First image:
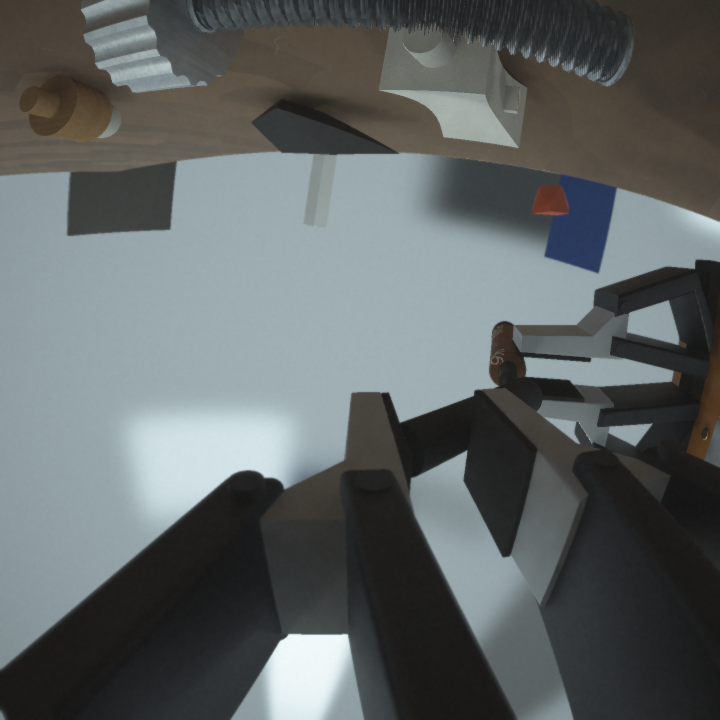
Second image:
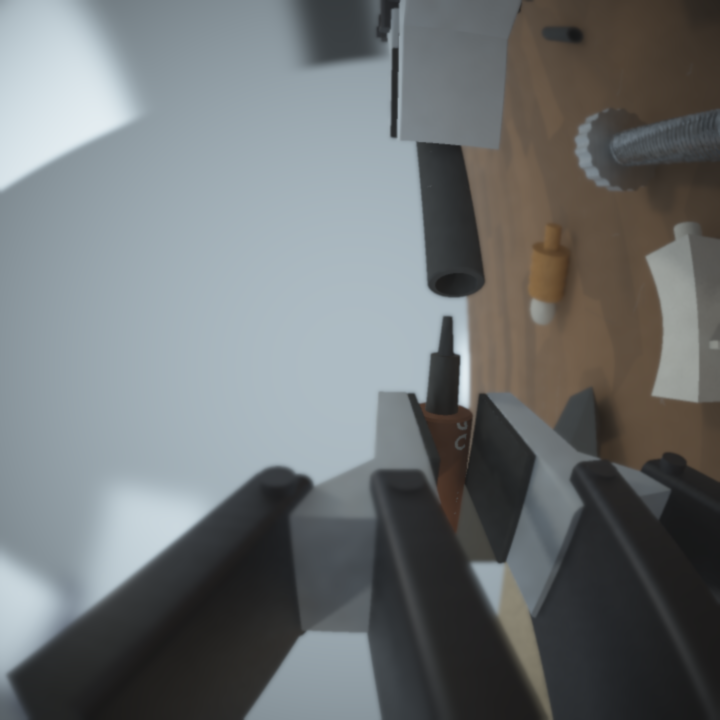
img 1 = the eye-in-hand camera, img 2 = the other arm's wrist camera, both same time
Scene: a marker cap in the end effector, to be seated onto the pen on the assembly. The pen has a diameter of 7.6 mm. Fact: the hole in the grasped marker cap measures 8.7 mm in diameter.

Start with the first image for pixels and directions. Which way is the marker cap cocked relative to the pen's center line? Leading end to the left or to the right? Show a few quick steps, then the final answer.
Leading end at [526, 395]
50 mm back along its center line: [420, 444]
If it were straight, that would be at [537, 479]
The difference has a component of 117.9 px to the left
At about 4.79 px/mm, that's 117.9 / 4.79 = 24.6 mm
Its rear end leans asin(24.6 / 50) = 29° that way, so its leading end points to the right
=> Right

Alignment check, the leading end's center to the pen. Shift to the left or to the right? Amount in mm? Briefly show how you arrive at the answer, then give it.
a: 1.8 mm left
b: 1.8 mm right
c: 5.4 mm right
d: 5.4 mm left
Leading end at [526, 395], pen at [508, 387]
Gap along the axis ≈ 6.8 mm
Pushed straight on, it lands at [524, 389]
Its miss has a component of 16.0 px to the right
Scale that way ≈ 2.97 px/mm
Offset = 16.0 / 2.97 = 5.4 mm
=> d

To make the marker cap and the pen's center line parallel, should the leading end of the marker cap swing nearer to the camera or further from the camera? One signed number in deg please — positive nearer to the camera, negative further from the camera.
9

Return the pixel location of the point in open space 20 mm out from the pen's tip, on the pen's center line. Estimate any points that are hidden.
[509, 409]

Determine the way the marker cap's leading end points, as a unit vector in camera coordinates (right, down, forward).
[0.78, -0.15, 0.61]

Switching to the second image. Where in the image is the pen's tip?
[447, 315]

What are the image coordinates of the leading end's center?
[456, 284]

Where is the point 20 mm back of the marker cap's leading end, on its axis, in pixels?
[448, 210]

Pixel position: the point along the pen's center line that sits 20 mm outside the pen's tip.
[450, 223]

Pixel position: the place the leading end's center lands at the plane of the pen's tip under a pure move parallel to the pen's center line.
[454, 317]

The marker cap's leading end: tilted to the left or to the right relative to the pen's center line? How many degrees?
6 degrees right

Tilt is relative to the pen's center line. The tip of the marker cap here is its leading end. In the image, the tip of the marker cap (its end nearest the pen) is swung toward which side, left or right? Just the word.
right

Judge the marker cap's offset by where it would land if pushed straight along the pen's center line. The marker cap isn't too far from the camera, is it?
No, it isn't.

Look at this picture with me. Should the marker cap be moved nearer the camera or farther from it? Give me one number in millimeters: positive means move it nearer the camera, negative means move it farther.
-5.3 mm
